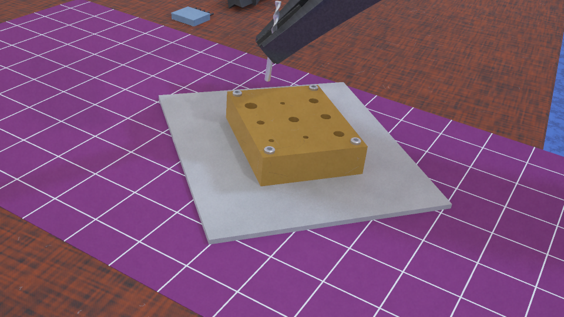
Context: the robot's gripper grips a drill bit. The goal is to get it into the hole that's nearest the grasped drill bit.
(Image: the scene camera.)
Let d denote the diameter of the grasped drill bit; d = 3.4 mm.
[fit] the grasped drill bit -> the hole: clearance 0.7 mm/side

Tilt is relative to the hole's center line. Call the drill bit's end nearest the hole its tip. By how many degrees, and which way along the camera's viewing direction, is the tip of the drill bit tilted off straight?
6.7° away from the camera
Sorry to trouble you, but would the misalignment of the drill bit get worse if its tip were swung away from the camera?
Yes
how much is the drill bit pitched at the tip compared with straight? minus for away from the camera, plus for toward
-6.7°
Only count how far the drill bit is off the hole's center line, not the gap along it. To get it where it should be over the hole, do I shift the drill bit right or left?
left
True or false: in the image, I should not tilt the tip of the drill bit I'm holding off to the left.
True
